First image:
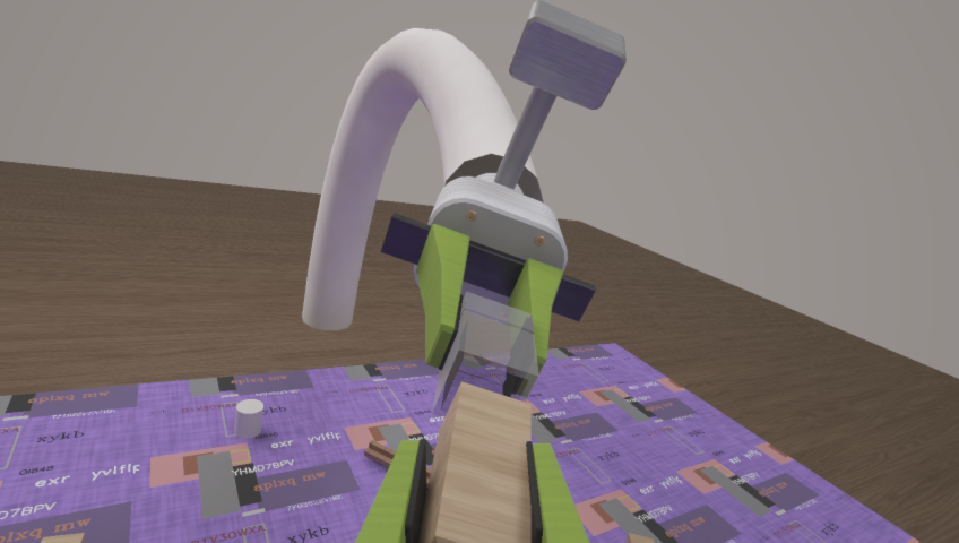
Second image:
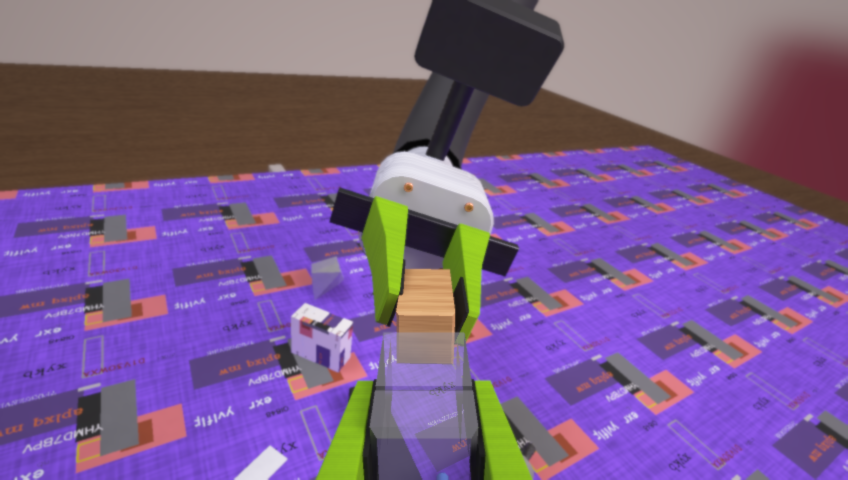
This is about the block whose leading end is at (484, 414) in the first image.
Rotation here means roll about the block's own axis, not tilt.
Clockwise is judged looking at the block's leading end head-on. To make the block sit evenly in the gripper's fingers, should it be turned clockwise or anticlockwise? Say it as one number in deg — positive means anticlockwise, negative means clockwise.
-18.5

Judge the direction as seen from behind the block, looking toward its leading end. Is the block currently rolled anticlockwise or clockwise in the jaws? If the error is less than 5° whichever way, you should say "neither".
clockwise
